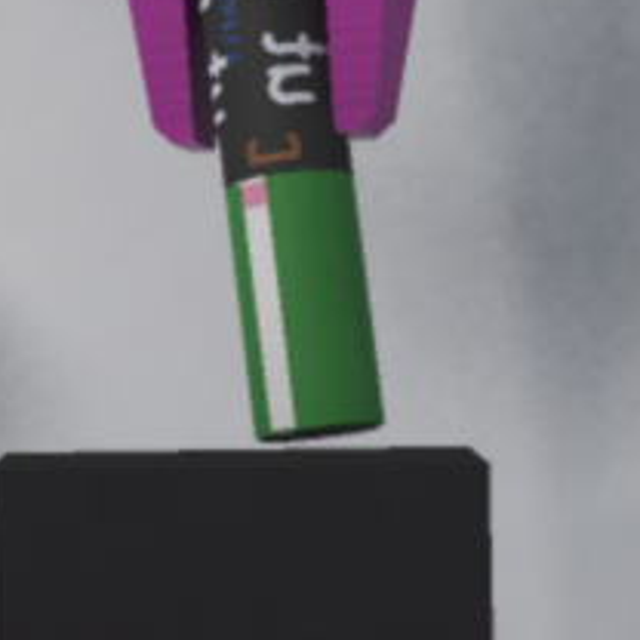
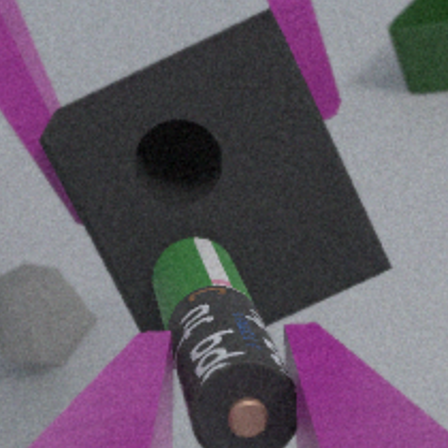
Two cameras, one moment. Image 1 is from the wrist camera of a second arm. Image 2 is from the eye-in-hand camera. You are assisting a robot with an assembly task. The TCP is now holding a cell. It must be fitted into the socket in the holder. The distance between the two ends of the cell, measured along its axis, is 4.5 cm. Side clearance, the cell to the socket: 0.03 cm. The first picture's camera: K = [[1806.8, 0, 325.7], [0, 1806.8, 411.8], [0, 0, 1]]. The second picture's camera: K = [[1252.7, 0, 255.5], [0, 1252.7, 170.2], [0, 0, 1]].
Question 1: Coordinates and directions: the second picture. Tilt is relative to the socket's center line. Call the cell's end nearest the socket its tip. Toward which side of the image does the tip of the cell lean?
Left
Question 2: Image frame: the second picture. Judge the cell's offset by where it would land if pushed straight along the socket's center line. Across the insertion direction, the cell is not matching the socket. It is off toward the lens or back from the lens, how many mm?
Back from the lens, 14.5 mm.
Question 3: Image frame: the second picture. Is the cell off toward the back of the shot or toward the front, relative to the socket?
Toward the back
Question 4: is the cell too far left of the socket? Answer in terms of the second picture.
no
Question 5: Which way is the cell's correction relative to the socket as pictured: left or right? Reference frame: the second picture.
Left
